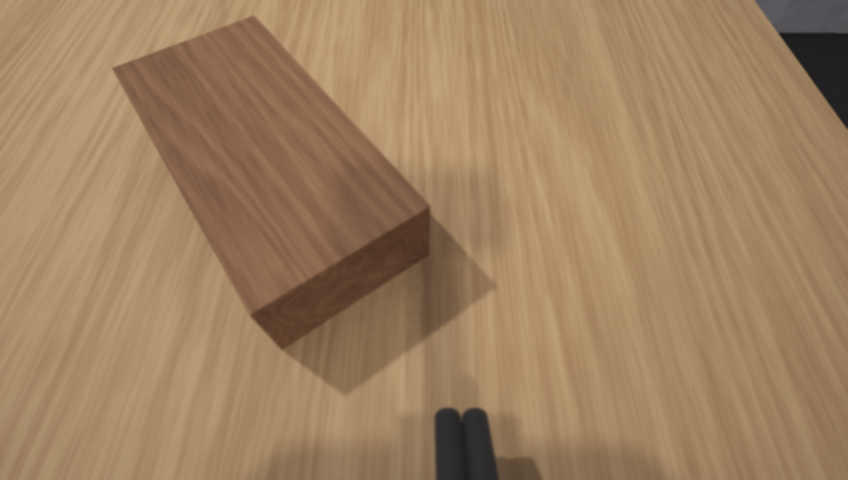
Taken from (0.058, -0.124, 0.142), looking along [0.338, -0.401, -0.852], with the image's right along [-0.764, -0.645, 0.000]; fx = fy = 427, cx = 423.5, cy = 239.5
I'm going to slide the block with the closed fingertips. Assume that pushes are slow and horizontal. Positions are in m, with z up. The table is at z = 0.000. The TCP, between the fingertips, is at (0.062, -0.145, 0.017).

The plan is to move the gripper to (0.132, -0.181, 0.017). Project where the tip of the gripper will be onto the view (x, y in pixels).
(367, 205)

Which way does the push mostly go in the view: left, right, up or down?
up

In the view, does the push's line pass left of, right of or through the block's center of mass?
Right of it

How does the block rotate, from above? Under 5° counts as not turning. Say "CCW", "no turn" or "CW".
CCW
